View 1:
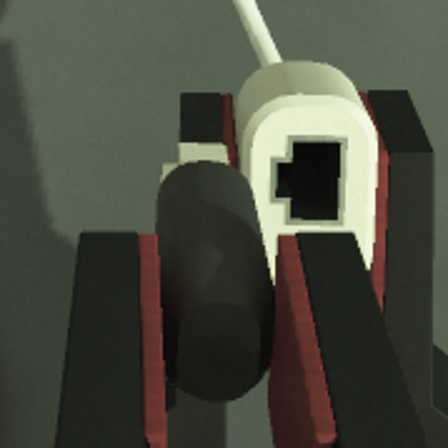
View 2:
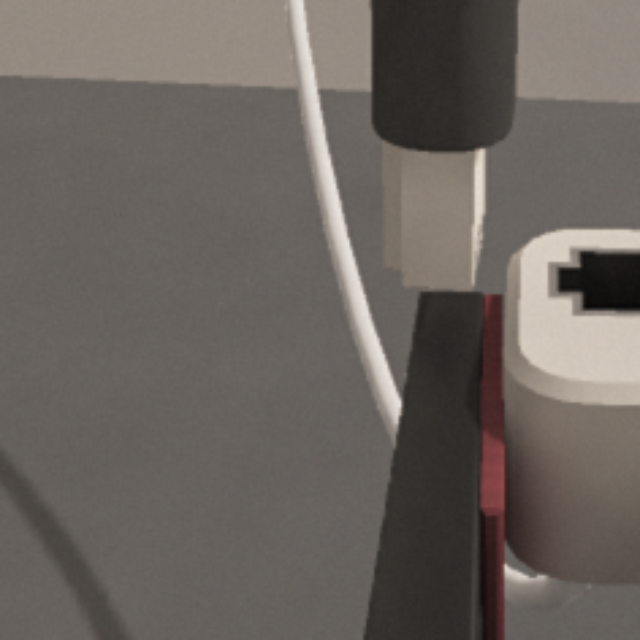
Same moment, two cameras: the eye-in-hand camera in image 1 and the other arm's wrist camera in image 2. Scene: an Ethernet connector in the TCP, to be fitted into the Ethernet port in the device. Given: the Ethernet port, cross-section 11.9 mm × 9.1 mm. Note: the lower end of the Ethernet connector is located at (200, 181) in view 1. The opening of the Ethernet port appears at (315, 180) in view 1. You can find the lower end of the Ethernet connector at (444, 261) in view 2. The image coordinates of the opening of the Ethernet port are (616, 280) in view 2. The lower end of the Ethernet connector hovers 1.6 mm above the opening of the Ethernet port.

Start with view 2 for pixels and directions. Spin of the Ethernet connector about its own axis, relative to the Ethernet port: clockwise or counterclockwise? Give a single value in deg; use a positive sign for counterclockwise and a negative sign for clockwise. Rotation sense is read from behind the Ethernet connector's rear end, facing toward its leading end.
-2.4

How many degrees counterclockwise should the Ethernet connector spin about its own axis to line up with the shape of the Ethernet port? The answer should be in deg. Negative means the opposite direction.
2.4
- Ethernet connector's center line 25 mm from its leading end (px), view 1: (207, 249)
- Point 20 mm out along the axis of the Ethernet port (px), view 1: (331, 233)
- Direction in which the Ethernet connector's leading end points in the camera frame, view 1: [0.04, -0.22, 0.97]
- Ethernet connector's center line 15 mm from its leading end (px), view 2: (445, 118)
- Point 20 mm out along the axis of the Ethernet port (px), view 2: (623, 88)
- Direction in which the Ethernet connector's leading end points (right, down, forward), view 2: [-0.02, 0.93, 0.36]
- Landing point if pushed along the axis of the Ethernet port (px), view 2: (444, 276)
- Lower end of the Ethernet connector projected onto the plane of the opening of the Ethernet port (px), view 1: (199, 177)

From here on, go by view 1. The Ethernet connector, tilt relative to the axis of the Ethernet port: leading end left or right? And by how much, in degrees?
1.0° left
